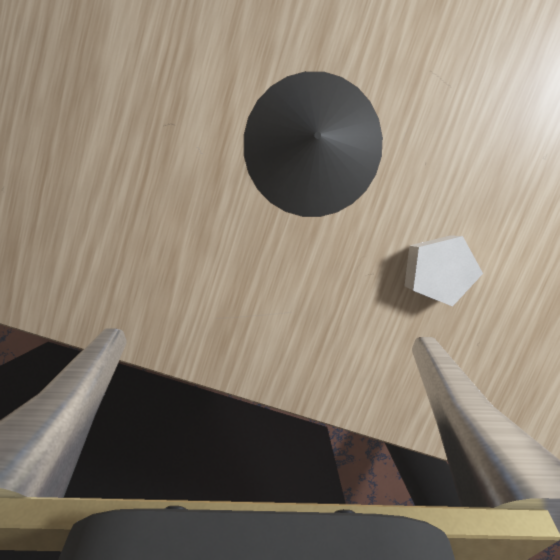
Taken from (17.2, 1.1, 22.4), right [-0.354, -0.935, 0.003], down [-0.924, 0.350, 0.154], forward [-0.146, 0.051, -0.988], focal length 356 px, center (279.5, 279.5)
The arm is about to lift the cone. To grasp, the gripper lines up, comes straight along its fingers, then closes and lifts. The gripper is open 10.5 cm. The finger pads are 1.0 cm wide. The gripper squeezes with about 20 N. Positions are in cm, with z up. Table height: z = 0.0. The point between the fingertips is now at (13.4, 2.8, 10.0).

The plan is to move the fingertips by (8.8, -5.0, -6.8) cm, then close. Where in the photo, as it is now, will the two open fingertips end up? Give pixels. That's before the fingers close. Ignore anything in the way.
(200, 106) and (405, 112)

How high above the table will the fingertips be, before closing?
3.1 cm

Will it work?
No.

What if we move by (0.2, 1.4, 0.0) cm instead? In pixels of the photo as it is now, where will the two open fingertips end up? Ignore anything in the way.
(86, 343) and (374, 351)

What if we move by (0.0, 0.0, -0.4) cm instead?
(130, 332) and (409, 340)
